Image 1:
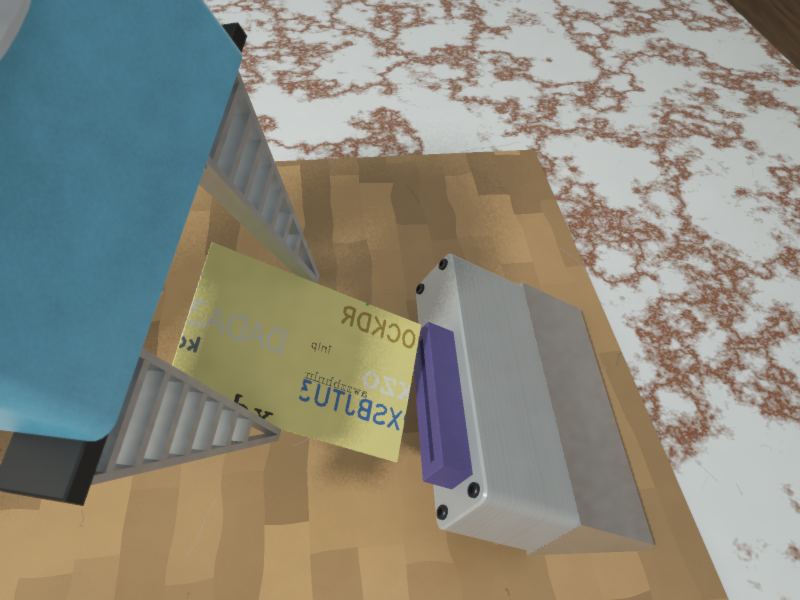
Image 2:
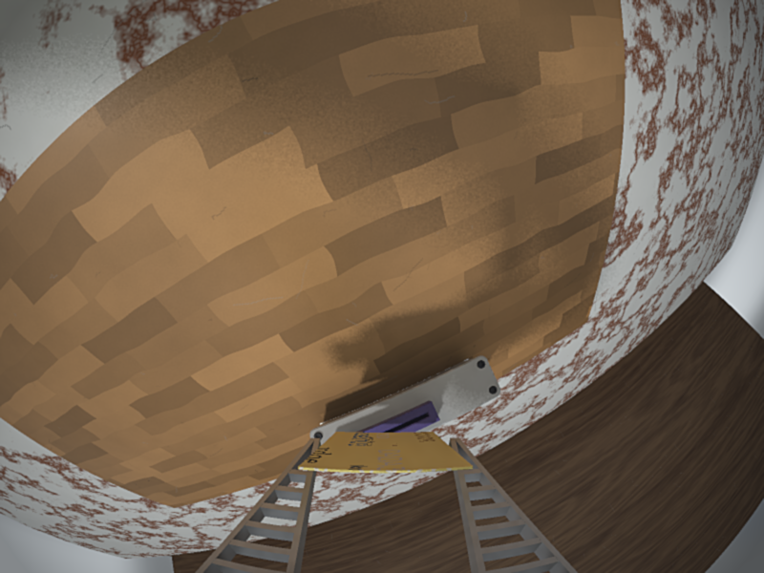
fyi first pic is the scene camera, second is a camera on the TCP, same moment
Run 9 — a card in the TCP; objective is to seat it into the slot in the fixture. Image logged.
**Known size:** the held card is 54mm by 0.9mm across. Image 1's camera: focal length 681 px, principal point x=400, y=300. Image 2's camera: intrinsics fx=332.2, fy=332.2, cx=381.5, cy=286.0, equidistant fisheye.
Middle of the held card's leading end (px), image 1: x=409, y=390
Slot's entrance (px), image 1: x=425, y=395
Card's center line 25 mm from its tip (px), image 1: x=351, y=371
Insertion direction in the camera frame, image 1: [0.84, 0.34, 0.43]
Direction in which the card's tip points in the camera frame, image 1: [0.84, 0.34, 0.43]
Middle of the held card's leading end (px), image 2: x=384, y=433
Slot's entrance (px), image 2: x=384, y=434
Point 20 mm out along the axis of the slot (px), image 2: x=384, y=439
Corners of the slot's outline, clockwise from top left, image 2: x=339, y=449, x=427, y=412, x=429, y=416, x=340, y=453
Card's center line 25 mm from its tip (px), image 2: x=384, y=440
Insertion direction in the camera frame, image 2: [0.00, 0.29, 0.96]
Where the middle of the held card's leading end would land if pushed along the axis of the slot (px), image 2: x=384, y=431
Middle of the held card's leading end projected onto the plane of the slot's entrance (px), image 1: x=423, y=395

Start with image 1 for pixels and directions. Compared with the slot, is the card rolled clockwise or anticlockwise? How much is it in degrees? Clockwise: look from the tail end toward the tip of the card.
24 degrees clockwise

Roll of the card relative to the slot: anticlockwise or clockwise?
Clockwise

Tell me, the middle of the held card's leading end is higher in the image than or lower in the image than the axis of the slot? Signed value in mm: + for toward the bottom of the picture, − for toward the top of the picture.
0

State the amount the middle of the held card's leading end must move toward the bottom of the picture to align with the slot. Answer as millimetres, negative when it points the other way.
0

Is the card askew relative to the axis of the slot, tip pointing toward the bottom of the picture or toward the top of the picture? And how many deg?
0 degrees

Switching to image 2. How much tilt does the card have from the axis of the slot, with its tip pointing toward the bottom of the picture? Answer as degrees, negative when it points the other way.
0
